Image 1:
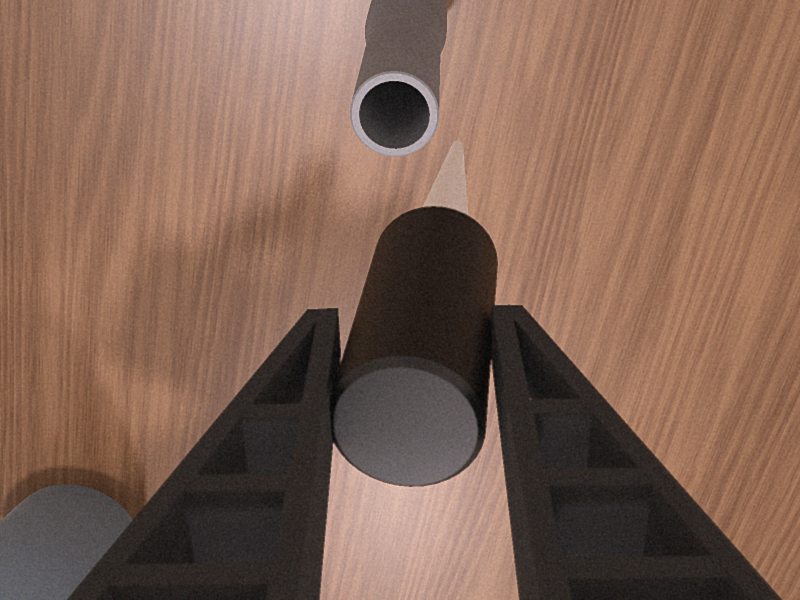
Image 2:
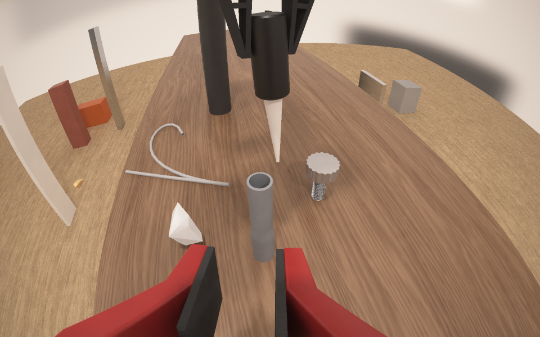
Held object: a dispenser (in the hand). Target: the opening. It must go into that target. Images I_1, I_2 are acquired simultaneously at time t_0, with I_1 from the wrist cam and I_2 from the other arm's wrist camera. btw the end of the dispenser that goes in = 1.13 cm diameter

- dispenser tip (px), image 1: (457, 145)
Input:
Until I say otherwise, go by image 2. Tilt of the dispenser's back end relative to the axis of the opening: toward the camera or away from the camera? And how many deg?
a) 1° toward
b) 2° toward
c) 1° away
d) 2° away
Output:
b
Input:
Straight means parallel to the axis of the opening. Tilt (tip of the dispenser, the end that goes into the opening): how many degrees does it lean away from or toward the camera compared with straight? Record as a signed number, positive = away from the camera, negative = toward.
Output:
2°
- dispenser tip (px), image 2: (277, 161)
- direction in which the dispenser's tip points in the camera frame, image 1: [0.11, -0.49, 0.87]
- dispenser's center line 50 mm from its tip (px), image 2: (272, 94)
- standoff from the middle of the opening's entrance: 14 mm
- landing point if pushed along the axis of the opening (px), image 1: (456, 121)
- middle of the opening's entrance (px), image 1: (394, 115)
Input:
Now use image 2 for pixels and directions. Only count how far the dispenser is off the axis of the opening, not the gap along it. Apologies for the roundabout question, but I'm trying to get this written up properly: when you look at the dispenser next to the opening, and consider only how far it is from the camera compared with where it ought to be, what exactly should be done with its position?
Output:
Move it closer to the camera
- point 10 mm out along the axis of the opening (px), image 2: (259, 170)
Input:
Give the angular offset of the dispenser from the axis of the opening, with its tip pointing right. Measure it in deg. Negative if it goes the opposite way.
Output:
+4
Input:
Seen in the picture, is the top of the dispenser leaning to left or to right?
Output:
left
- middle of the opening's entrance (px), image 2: (259, 180)
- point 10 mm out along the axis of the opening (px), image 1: (392, 131)
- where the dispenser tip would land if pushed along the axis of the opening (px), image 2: (277, 176)
